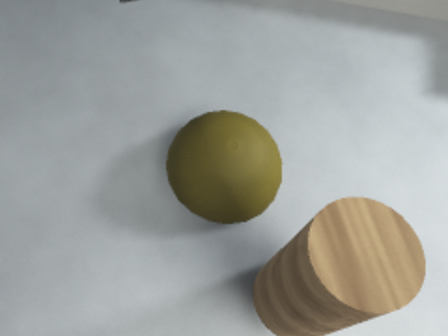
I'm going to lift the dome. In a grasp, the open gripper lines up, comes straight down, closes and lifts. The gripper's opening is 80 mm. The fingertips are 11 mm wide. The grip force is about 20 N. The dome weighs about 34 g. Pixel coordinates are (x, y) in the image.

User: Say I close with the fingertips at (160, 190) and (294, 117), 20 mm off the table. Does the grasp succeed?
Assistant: No.
